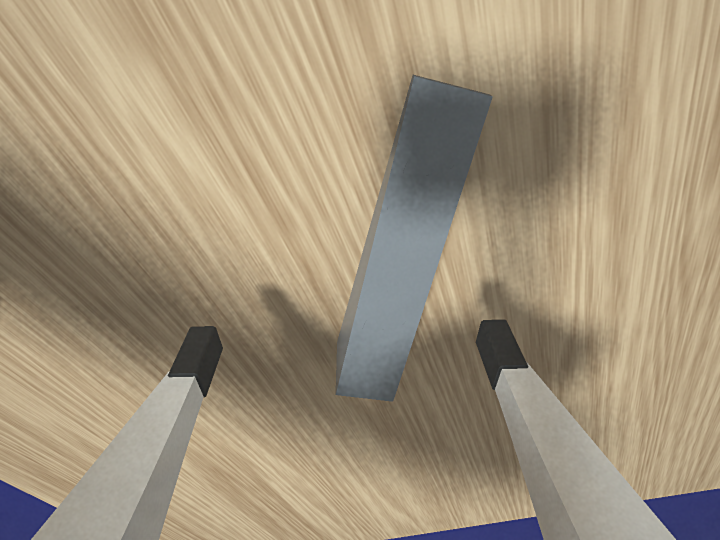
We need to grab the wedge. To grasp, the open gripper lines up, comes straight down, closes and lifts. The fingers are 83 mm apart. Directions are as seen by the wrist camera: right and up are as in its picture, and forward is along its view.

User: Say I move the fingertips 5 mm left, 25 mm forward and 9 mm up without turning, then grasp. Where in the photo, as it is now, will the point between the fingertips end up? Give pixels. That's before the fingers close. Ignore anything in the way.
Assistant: (338, 299)

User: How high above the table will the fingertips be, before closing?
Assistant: 13 mm

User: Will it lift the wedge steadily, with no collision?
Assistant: Yes
